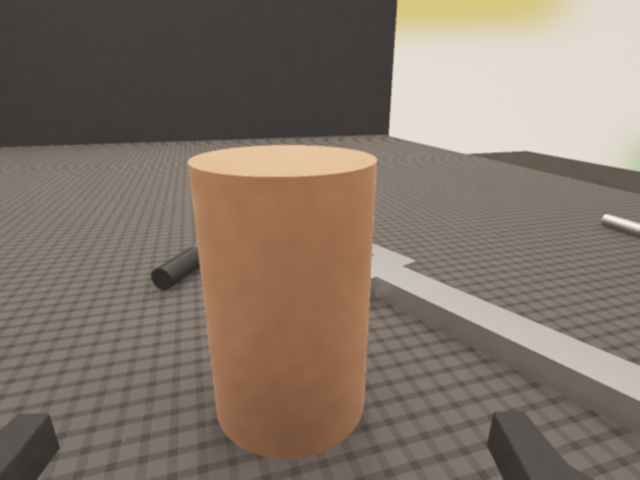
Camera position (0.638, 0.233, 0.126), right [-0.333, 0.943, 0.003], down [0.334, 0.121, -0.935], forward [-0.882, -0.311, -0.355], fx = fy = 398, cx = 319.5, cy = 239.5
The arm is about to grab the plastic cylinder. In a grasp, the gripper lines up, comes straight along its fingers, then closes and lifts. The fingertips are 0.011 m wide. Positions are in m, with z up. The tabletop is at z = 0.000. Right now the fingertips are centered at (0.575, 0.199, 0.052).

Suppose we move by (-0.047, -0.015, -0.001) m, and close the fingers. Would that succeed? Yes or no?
No

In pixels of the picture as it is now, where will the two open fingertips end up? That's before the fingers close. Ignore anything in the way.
(148, 319) and (437, 318)

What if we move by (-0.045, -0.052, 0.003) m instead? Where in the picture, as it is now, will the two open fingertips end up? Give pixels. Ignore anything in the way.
(62, 295) and (334, 294)
